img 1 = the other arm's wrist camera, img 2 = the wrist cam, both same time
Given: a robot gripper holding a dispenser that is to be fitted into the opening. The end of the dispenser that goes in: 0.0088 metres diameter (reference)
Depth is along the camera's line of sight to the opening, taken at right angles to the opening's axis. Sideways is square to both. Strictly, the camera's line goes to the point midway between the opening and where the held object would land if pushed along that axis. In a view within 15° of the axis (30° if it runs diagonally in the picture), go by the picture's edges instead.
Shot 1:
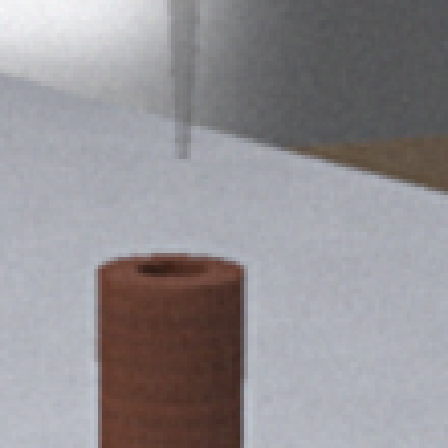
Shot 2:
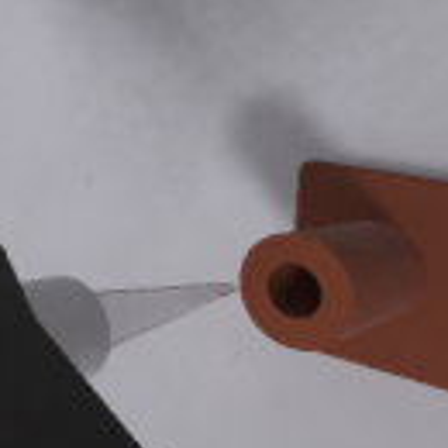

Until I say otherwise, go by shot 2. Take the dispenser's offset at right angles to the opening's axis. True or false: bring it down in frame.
True
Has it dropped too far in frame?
No
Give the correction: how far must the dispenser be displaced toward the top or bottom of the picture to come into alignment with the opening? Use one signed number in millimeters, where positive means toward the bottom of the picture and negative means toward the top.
+3.2 mm
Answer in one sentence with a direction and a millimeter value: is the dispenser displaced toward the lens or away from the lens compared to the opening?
It is displaced 4.8 mm away from the lens.
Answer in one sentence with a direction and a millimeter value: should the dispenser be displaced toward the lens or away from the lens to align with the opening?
It should be displaced 4.8 mm toward the lens.
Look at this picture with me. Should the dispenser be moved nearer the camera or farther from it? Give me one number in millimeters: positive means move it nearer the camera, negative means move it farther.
+4.8 mm
